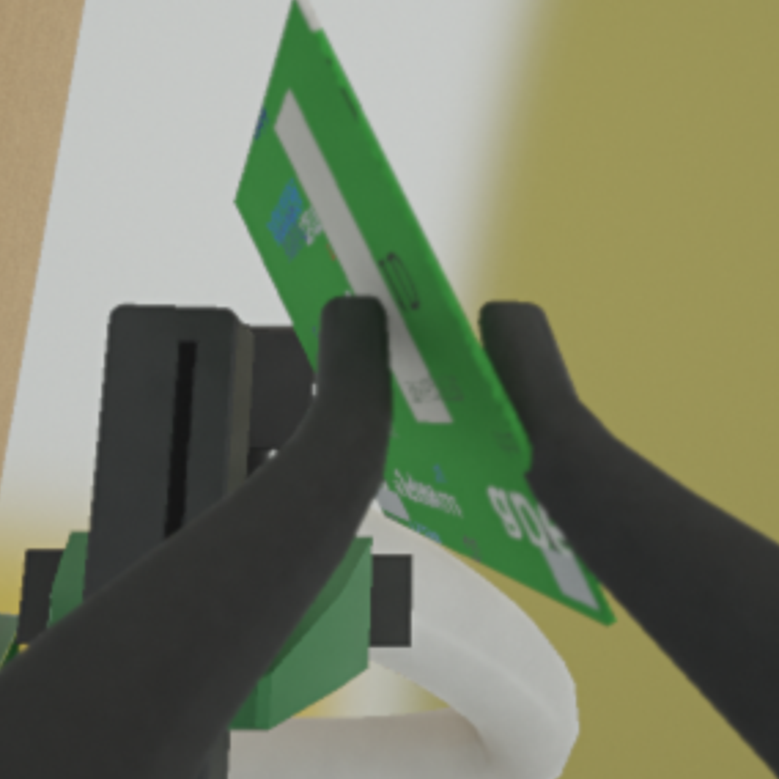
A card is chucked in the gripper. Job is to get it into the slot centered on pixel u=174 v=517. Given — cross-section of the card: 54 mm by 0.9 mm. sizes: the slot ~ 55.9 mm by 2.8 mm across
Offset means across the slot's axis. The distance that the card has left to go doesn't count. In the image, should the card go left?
Yes
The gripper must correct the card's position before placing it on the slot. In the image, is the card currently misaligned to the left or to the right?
To the right
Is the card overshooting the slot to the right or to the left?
right
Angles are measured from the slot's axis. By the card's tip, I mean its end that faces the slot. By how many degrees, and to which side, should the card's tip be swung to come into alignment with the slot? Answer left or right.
8 degrees, right
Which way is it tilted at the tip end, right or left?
left
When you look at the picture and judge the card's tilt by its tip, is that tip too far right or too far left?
The tip is too far left.
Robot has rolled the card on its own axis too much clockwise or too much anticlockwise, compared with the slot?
anticlockwise
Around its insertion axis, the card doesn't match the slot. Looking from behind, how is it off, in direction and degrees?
Counter-clockwise by 29°
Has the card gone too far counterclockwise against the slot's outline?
Yes
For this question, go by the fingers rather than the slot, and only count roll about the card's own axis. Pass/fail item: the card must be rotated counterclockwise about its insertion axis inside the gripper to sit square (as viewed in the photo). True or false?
False
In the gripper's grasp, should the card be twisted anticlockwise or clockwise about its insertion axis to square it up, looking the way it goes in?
Clockwise
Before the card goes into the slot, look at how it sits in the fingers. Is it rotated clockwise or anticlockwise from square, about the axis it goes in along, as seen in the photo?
It's rotated anticlockwise from square.
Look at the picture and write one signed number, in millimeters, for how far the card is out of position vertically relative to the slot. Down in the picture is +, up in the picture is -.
-25.0 mm
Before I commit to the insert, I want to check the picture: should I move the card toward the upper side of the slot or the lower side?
Move it toward the lower side in the picture.
